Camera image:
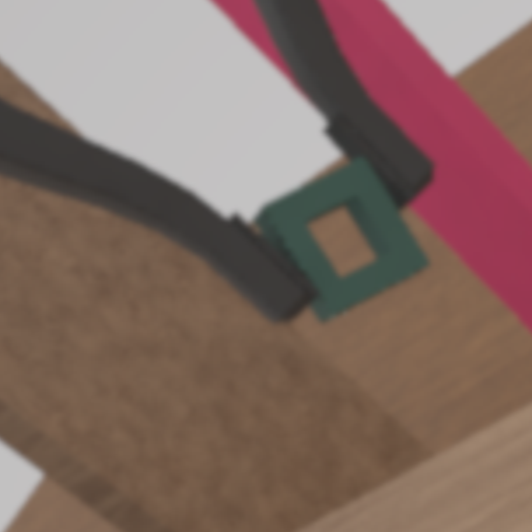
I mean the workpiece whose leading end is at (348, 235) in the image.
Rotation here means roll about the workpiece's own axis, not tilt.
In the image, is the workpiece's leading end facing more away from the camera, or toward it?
toward

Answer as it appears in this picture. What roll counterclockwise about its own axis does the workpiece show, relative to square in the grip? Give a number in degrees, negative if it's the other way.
-15
